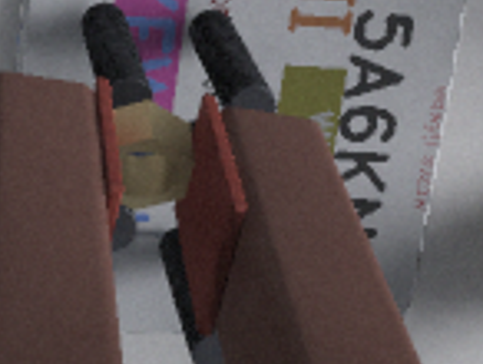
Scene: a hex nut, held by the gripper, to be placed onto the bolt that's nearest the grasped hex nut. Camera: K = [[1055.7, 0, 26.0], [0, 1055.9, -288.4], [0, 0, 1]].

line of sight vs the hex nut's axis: 49 degrees
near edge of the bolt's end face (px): [121, 80]
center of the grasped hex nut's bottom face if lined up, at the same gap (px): [136, 128]
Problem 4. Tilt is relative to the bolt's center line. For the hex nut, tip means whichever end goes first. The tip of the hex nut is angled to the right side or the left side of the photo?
It is angled to the right side.
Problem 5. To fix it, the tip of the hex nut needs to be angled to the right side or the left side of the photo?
It needs to be angled to the left side.
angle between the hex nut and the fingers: 13 degrees
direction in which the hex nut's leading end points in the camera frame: [0.04, -0.46, 0.89]
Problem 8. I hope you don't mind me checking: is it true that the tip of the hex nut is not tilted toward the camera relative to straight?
No
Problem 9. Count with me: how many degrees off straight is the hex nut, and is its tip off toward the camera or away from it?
15 degrees, toward the camera.
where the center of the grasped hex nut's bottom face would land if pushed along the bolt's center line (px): [132, 108]
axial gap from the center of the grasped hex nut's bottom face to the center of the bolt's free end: 5.1 mm
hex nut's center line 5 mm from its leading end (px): [143, 174]
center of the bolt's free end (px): [128, 103]
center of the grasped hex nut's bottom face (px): [140, 134]
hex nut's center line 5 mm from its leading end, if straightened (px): [149, 162]
